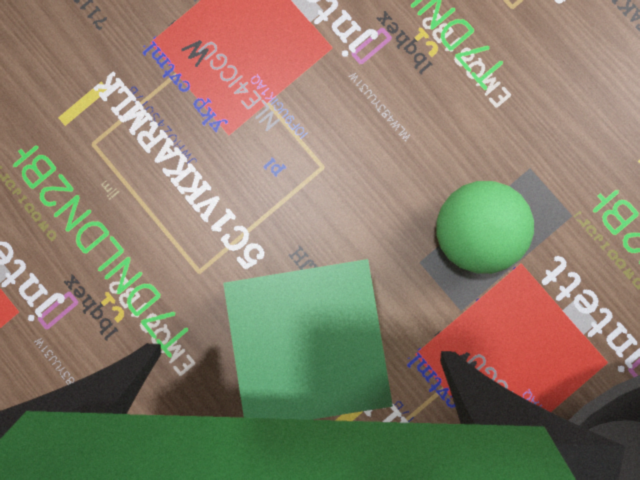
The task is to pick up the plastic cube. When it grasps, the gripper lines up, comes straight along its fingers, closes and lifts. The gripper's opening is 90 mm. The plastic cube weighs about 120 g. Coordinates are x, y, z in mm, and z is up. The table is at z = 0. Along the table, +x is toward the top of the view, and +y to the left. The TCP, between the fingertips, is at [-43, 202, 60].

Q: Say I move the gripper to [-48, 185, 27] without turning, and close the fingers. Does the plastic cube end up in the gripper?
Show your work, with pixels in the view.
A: Open fingertips: [232, 346] and [467, 352]
Their height above the table: 27 mm
Way in: clear.
The fingers overlap it by 25 mm from their tips.
Width at the pads: 53 mm
Once gripped, the pads press on it about 10° from head-on.
Weight: about 120 g
Center of mass: [310, 334]
The pads can hold that.
Answer: Yes
